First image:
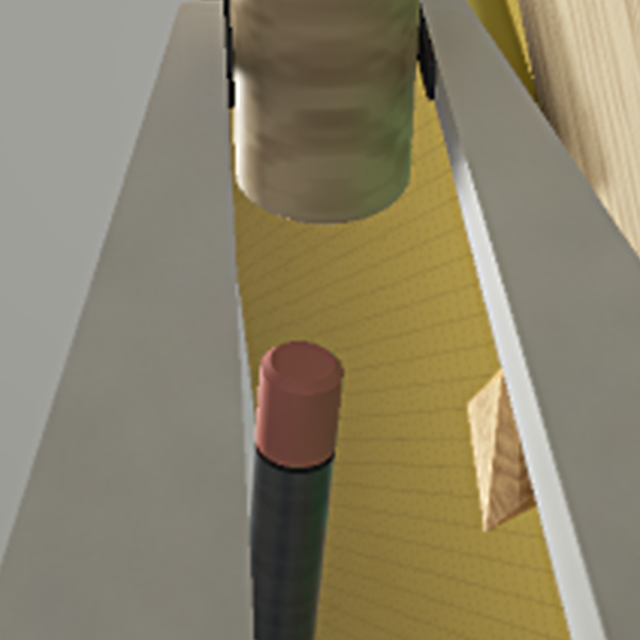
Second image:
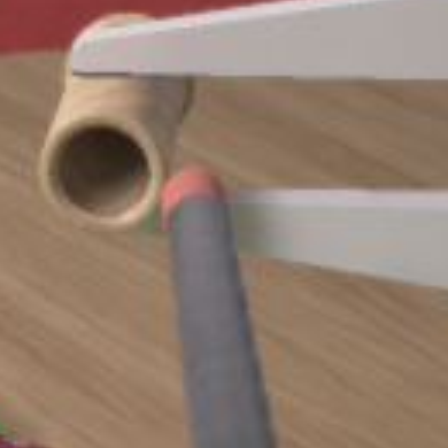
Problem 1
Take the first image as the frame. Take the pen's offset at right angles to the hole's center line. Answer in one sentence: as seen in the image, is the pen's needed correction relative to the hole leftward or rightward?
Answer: Its needed correction is rightward.
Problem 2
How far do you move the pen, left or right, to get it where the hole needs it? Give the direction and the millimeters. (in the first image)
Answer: 2.1 mm right
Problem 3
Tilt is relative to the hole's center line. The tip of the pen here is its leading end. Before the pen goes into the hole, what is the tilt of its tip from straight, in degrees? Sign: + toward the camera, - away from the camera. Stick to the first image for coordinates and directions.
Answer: -8°
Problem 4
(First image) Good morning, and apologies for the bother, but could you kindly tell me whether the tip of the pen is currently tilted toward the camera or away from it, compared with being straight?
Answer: Away
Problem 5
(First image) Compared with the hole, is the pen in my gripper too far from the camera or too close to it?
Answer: It's too close to the camera.
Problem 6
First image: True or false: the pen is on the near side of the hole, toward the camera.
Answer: True
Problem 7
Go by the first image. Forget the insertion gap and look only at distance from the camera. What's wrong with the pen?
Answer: Too close to the camera.
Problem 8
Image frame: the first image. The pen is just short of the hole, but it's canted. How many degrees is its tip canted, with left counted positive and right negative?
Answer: -4°
